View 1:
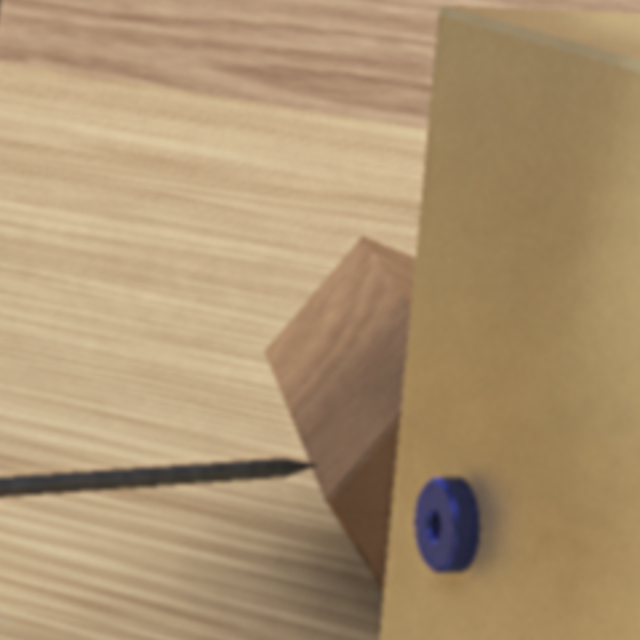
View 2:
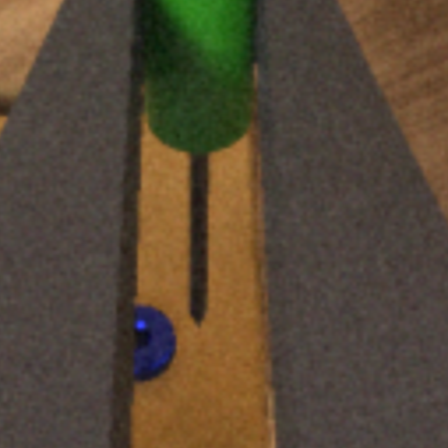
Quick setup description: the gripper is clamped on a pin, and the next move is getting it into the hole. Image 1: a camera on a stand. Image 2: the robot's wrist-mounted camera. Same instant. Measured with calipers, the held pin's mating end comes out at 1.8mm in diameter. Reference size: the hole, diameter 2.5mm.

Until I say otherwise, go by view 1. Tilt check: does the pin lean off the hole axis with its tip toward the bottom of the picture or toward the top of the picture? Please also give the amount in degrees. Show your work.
Tip at (314, 465)
20 mm back along its center line: (97, 480)
If it were straight, that would be at (98, 472)
The difference has a component of 8.4 px toward the bottom of the picture
At about 11.9 px/mm, that's 8.4 / 11.9 = 0.7 mm
Its back end leans asin(0.7 / 20) = 2° that way, so its tip points toward the top of the picture
=> up, 2°

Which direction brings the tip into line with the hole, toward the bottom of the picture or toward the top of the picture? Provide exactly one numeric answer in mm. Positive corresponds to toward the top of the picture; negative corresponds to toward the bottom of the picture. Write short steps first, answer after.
Tip at (314, 465), hole at (433, 525)
Gap along the axis ≈ 8.6 mm
Pushed straight in, it lands at (404, 462)
Its miss has a component of 63.5 px toward the top of the picture
Scale that way ≈ 11.45 px/mm
Offset = 63.5 / 11.45 = 5.5 mm
=> -5.5

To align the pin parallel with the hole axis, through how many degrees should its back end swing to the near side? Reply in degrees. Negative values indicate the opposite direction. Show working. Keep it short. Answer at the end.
Tip at (314, 465)
20 mm back along its center line: (97, 480)
If it were straight, that would be at (98, 472)
The difference has a component of 1.6 px to the far side
At about 3.97 px/mm, that's 1.6 / 3.97 = 0.4 mm
Its back end leans asin(0.4 / 20) = 1° that way, so its tip points to the near side
=> 1

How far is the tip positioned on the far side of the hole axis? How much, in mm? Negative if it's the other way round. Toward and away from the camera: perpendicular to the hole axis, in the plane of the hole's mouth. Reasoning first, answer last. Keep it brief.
View 1: tip at (314, 465), hole at (433, 525)
View 2: tip at (198, 326), hole at (137, 336)
Let g be the gap along the axis, d the offset away from view 1's camera, and s the offset downward in view 1
s ≈ -5.5 mm
In view 1 it looks 10.1 mm out along the axis: 0.9 g + 0.44 d + 0.01 s = 10.1
In view 2 it looks 6.3 mm across the axis (right is positive): 0.99 d - 0.17 s = 6.3
Solving: g = 8.6 mm, d = 5.4 mm
=> 5.4
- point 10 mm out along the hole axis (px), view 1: (328, 529)
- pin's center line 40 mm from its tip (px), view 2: (199, 41)
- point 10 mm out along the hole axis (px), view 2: (132, 286)
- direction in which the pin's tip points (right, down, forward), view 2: [0.00, 0.72, 0.69]
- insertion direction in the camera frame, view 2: [0.01, 0.70, 0.72]
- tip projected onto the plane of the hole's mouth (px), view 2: (198, 367)

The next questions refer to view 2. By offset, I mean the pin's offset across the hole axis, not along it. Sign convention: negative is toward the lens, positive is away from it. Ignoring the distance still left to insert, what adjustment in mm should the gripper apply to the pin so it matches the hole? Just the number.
4.2

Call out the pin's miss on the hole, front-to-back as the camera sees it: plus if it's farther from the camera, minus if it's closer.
-4.2 mm
